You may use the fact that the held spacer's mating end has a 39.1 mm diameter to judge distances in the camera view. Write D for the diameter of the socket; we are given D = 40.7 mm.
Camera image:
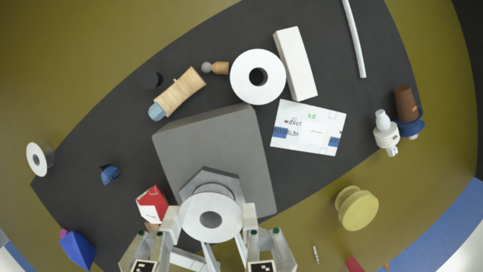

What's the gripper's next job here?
It's lined up and straight, so slide it straight in.
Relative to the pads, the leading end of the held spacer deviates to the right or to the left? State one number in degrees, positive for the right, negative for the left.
-1
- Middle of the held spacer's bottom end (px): (212, 202)
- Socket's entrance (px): (213, 201)
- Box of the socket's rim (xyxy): [191, 181, 235, 218]
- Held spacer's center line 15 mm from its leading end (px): (211, 212)
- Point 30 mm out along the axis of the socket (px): (210, 221)
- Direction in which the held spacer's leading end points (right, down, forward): [-0.06, -0.27, 0.96]
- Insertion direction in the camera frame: [-0.05, -0.27, 0.96]
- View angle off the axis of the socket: 34 degrees
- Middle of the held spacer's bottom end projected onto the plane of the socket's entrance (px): (213, 200)
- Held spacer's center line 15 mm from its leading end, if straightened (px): (211, 212)
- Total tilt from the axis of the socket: 0 degrees
